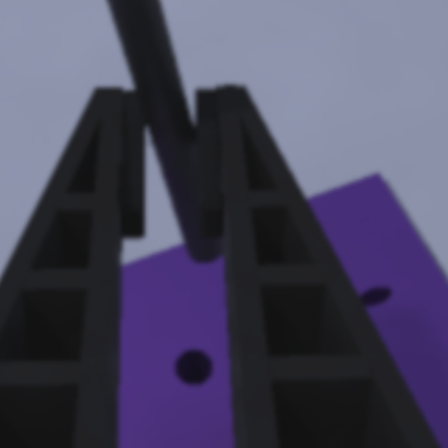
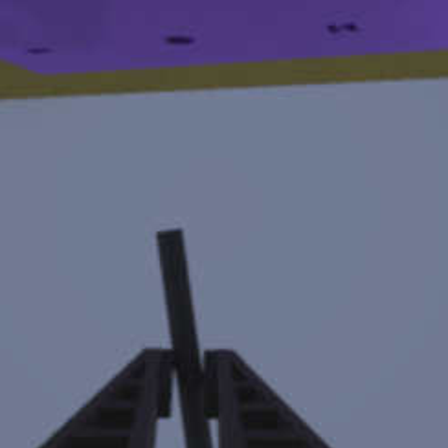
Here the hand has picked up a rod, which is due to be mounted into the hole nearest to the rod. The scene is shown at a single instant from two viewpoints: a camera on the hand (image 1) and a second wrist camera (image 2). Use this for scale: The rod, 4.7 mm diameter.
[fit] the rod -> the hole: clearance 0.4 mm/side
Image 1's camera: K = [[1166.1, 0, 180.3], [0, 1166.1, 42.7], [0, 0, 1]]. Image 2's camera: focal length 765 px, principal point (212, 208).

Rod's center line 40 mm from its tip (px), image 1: (142, 30)
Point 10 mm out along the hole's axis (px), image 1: (194, 334)
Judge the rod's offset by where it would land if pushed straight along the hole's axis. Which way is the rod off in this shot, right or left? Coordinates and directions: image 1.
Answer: It's off to the right.
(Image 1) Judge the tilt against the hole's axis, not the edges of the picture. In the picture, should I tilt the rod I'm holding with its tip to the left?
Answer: Yes
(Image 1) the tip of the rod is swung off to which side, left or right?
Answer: right
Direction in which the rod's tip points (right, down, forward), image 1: [0.16, 0.63, 0.76]
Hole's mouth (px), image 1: (193, 367)
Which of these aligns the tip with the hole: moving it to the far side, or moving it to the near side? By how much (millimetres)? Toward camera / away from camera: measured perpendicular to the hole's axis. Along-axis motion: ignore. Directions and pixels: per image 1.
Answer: 0 mm
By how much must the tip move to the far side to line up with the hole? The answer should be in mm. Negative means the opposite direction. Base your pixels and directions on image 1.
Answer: 0
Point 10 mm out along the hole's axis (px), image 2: (178, 96)
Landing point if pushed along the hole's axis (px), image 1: (202, 369)
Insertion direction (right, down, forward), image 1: [0.00, 0.65, 0.76]
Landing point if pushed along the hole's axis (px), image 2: (172, 39)
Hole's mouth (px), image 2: (179, 40)
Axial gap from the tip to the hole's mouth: 34 mm
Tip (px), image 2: (168, 230)
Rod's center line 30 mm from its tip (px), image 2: (192, 400)
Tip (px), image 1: (205, 246)
